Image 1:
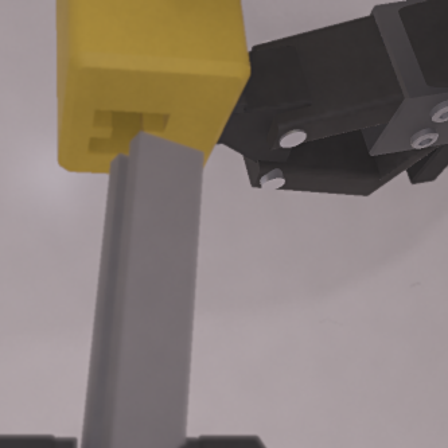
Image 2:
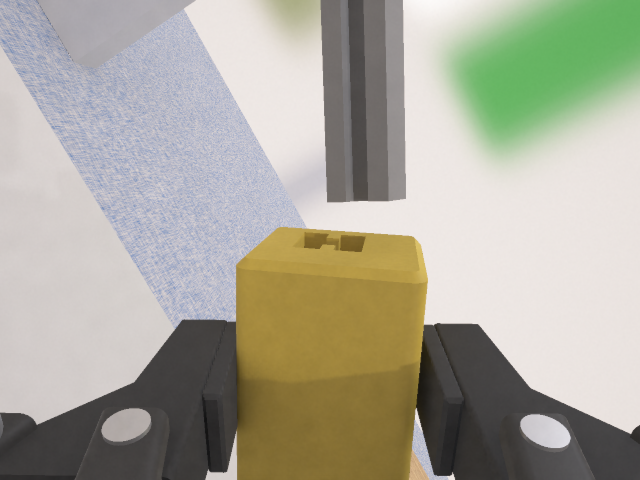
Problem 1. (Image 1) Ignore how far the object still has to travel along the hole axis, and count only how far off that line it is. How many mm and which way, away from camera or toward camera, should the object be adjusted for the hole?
5 mm away from the camera.

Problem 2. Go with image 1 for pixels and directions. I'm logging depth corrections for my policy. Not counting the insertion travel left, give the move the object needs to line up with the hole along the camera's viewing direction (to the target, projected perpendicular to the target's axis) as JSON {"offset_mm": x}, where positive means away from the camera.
{"offset_mm": 5}

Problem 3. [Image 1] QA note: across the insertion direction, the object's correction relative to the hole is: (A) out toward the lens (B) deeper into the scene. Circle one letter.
B

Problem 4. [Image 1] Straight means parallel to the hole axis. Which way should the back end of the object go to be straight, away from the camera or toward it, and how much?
Toward the camera, 4 degrees.

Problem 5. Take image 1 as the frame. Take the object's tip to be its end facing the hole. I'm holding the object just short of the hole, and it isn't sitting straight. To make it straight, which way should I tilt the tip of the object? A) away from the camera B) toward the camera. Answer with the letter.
A

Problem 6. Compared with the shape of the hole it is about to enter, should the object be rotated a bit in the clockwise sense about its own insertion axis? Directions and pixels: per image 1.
No

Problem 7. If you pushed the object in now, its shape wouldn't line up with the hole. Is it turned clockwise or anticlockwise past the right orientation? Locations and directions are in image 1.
It's turned clockwise past it.

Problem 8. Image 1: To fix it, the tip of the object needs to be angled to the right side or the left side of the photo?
It needs to be angled to the left side.

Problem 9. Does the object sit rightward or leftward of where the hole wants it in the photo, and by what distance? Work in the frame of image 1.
Rightward, 4 mm

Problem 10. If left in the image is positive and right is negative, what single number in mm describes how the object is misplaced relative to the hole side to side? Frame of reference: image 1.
-4 mm
